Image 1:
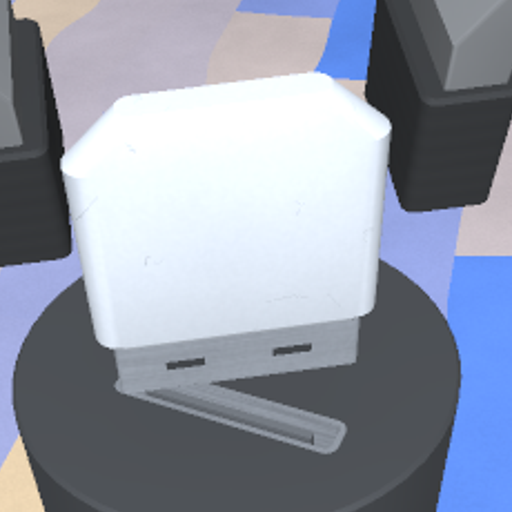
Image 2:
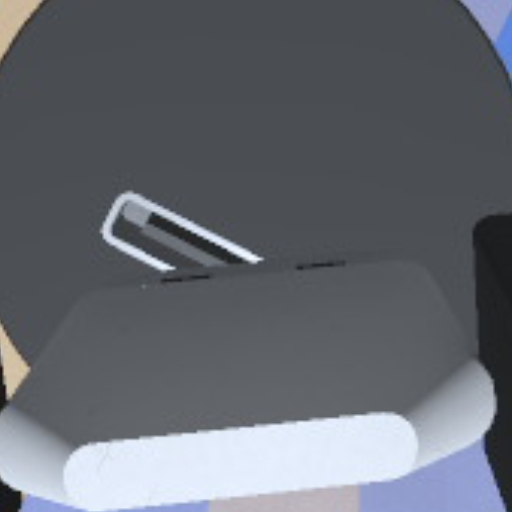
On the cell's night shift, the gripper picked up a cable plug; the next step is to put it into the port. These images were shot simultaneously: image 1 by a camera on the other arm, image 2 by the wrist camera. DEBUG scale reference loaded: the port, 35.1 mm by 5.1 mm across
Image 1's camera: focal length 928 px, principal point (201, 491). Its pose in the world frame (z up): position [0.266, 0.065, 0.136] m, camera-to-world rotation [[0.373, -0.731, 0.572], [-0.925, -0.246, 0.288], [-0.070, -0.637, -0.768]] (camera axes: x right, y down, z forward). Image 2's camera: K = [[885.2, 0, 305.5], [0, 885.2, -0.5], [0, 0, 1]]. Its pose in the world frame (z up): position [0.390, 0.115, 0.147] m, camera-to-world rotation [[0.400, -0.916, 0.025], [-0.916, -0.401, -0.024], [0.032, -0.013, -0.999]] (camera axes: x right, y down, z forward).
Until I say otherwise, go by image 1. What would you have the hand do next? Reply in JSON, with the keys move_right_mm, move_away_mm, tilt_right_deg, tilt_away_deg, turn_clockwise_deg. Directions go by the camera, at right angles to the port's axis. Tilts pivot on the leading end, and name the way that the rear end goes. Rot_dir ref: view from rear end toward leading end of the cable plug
{"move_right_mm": -2.0, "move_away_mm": -1.6, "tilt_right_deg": 0, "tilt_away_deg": 0, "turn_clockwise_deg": 33}
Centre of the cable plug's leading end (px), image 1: (237, 368)
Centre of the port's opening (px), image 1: (226, 406)
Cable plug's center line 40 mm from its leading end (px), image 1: (224, 112)
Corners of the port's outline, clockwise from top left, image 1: (134, 366), (341, 426), (329, 450), (118, 387)
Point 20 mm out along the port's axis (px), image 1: (219, 302)
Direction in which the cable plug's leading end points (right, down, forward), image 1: [0.07, 0.64, 0.77]
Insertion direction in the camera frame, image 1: [0.07, 0.64, 0.77]
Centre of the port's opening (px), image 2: (241, 279)
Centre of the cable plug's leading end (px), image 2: (256, 281)
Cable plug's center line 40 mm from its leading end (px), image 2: (243, 447)
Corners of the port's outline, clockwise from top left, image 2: (126, 197), (374, 325), (355, 361), (107, 233)
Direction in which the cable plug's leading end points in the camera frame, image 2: [-0.03, 0.01, 1.00]
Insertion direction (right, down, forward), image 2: [-0.03, 0.01, 1.00]
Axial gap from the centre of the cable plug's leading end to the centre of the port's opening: 6.1 mm
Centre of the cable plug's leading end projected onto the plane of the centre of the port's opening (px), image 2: (257, 266)
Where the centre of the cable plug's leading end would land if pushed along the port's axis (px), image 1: (239, 398)
